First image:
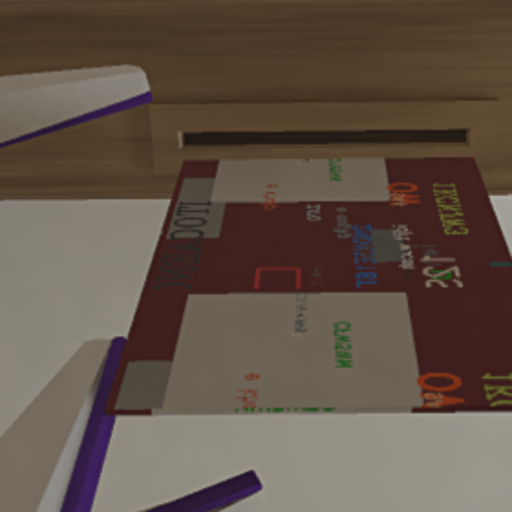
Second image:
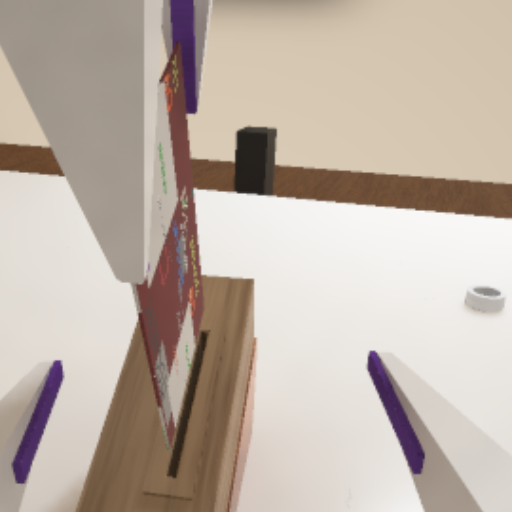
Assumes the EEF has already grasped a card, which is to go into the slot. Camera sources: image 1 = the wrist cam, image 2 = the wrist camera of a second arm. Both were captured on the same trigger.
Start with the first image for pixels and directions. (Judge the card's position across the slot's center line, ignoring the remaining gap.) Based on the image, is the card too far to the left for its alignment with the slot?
No
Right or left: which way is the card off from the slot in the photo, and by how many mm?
Right, 0.7 mm
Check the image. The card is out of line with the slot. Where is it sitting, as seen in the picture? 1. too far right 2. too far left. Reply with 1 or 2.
1
